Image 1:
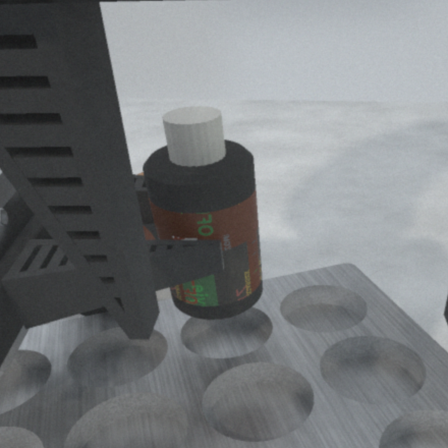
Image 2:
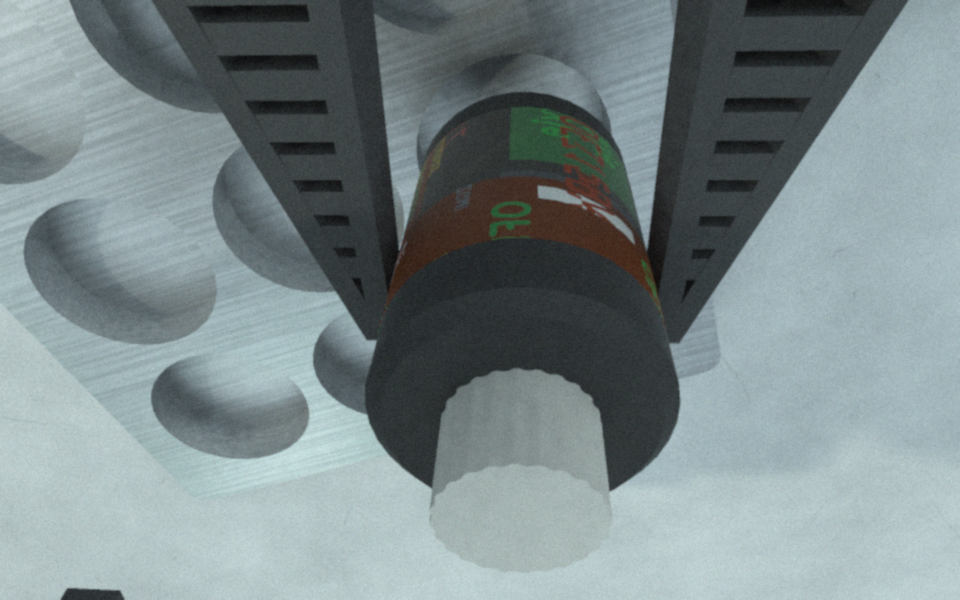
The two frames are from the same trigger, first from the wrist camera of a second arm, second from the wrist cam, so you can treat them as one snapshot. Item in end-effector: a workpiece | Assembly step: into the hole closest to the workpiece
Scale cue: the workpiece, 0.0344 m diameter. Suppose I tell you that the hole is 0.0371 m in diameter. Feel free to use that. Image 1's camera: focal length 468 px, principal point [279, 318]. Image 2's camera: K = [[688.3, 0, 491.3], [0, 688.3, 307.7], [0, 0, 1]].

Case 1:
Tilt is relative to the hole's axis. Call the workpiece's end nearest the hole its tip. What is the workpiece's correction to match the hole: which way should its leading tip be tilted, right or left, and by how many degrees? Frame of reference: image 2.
Left, 6 degrees

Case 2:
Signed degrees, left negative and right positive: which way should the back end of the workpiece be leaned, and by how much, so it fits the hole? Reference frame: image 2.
+6°

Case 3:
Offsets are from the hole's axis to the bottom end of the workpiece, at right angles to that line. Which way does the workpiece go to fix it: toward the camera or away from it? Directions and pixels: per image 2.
Away from the camera, 2 mm.

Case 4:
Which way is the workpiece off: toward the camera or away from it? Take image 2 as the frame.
Toward the camera, 2 mm.
